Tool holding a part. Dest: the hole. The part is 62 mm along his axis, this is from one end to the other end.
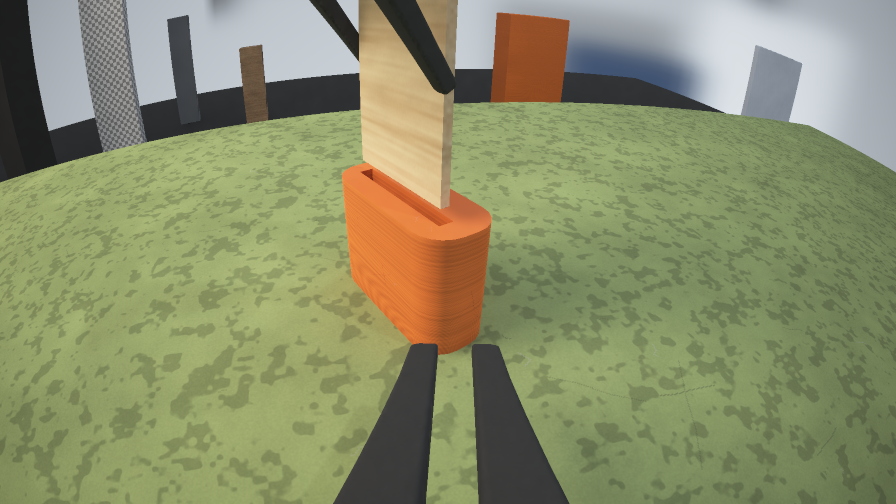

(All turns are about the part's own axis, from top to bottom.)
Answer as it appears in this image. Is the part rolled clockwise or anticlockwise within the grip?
Anticlockwise
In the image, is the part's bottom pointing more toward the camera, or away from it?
Away
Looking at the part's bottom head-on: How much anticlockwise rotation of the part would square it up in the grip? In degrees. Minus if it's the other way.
7
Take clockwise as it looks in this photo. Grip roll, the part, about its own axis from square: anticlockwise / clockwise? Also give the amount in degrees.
7° anticlockwise
